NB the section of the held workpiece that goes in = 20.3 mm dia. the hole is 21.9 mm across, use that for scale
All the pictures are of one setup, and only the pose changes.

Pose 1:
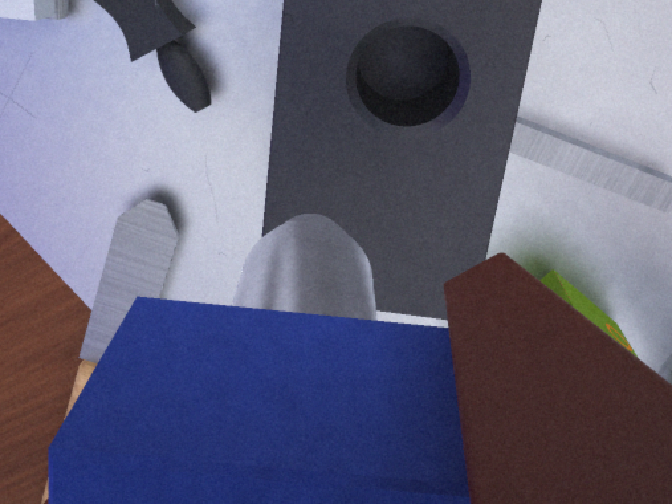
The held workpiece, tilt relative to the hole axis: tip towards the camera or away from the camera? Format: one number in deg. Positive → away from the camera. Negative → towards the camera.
2

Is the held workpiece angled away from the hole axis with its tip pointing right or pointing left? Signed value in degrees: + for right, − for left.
-3
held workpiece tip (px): (310, 244)
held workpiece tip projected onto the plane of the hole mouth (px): (323, 178)
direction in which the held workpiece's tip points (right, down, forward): [-0.01, -0.25, 0.97]

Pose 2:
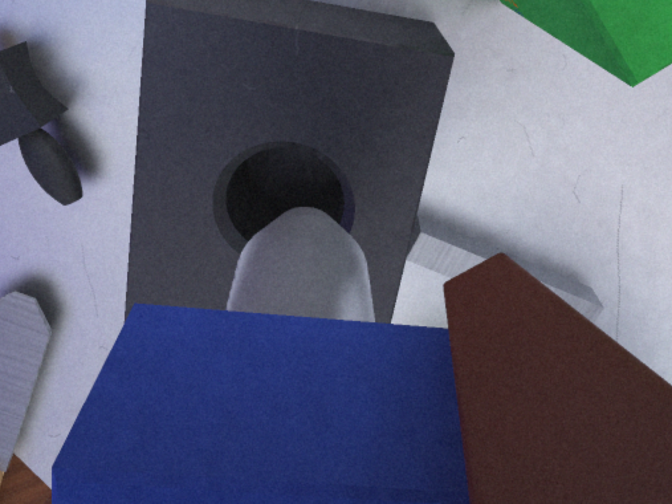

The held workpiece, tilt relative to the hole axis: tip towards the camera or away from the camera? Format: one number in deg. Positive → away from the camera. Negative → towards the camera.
3

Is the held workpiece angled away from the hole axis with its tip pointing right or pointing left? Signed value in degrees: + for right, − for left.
-3
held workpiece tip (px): (304, 238)
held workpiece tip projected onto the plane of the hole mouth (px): (307, 222)
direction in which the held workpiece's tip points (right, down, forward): [-0.04, -0.28, 0.96]

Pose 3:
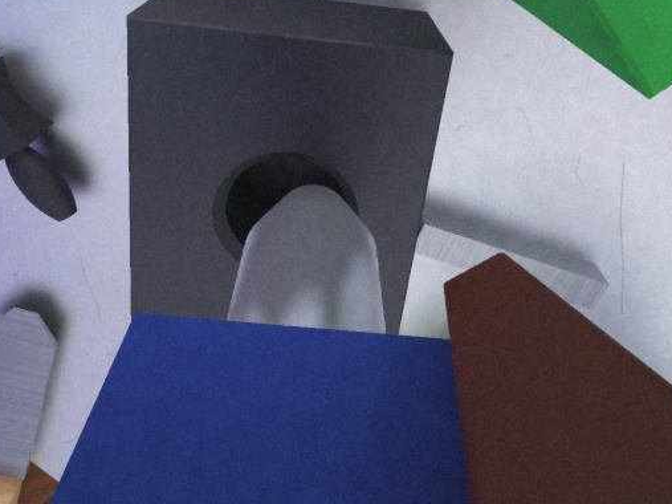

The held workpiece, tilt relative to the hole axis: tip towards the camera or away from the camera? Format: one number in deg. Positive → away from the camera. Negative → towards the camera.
0

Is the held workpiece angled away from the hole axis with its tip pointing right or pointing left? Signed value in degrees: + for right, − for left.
0
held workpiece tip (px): (312, 215)
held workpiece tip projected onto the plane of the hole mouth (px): (313, 206)
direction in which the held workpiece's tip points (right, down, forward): [-0.02, -0.37, 0.93]

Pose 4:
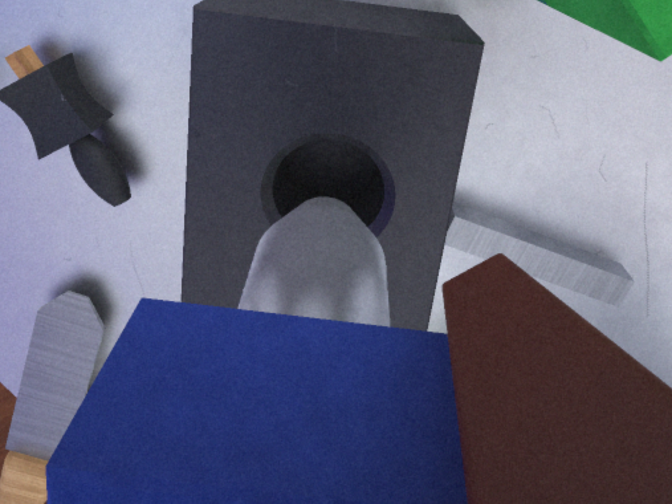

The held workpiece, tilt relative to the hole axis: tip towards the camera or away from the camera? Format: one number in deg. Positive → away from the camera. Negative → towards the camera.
0

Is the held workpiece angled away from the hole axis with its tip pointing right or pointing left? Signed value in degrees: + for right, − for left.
0
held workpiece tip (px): (324, 228)
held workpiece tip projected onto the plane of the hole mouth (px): (327, 196)
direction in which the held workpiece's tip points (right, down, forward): [0.02, -0.31, 0.95]
